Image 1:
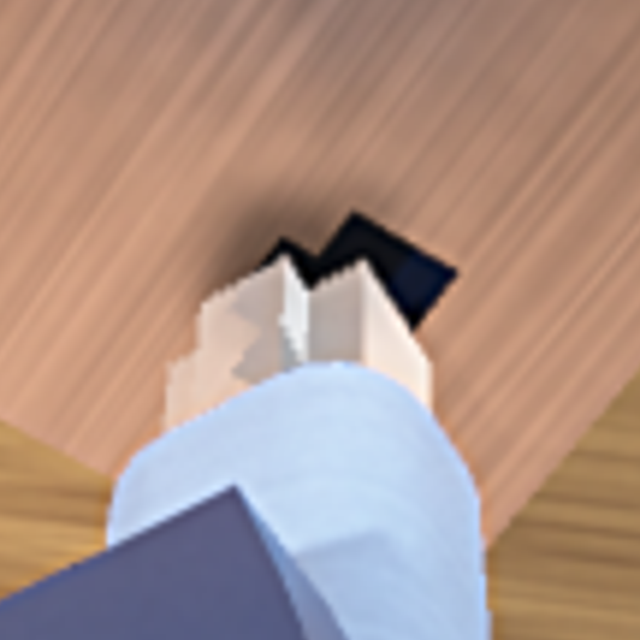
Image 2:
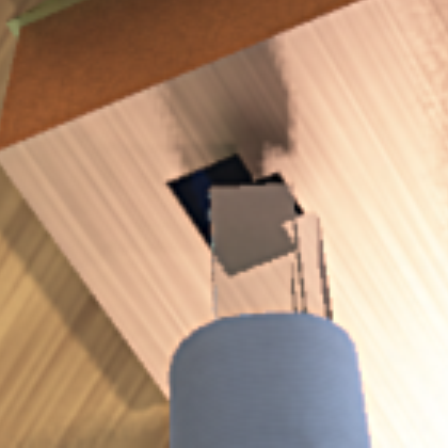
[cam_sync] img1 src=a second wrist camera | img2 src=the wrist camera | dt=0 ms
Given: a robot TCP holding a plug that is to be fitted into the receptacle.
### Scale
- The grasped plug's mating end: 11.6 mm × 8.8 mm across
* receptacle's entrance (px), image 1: (344,323)
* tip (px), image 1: (298,361)
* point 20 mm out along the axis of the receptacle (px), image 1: (349,539)
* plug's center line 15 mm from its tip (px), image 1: (294,510)
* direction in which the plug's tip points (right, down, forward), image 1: [0.02, -0.54, 0.84]
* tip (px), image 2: (251,237)
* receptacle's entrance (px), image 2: (232,216)
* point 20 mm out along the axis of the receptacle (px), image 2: (231,412)
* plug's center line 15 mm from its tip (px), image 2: (263,389)
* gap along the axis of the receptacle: 4.5 mm
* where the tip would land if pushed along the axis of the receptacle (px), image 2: (251,199)
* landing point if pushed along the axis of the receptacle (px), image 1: (298,317)
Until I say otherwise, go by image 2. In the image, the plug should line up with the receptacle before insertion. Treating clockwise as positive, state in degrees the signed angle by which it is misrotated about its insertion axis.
+26°
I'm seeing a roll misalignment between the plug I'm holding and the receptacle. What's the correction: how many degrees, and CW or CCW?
26° CCW
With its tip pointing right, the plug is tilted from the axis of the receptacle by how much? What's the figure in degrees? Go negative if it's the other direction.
-3
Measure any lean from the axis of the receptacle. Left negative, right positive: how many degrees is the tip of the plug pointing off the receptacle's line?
-3°
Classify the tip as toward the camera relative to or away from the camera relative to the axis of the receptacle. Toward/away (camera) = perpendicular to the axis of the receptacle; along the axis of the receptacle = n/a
toward
